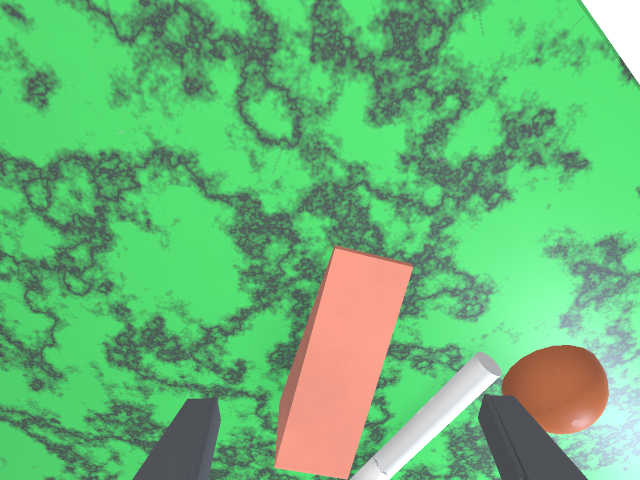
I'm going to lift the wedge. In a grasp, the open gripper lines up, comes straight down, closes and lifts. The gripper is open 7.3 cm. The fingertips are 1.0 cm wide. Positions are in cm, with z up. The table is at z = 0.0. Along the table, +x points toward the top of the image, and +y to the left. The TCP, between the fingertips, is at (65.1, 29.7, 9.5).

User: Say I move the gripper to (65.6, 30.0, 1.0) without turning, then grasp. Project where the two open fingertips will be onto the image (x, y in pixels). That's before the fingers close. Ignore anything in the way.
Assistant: (248, 240) and (413, 239)

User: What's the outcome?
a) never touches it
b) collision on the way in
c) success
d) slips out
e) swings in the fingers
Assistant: a
